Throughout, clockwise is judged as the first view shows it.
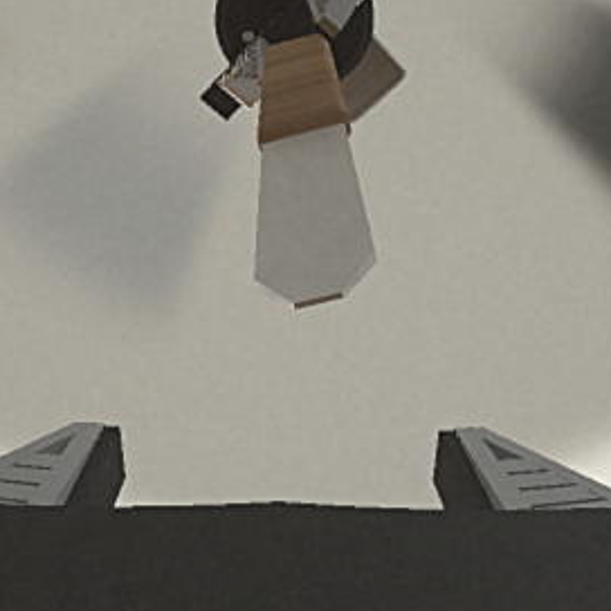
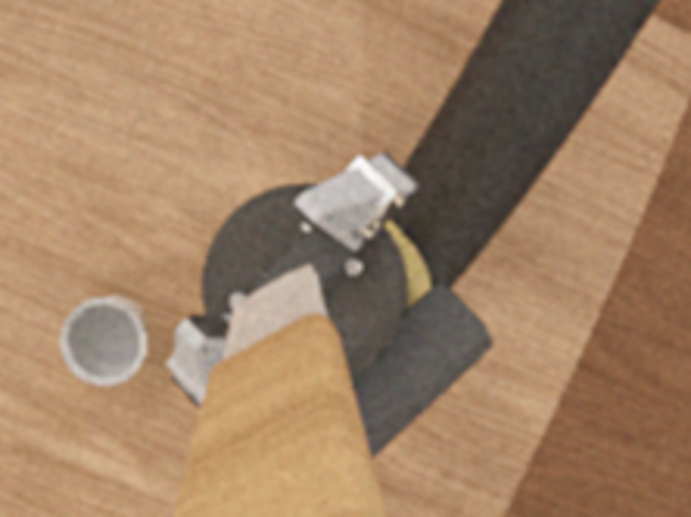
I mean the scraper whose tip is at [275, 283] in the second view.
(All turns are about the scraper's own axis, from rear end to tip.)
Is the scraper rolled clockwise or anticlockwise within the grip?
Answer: Clockwise
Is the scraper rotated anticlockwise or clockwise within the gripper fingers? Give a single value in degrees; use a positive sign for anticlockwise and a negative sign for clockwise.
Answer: -30.7
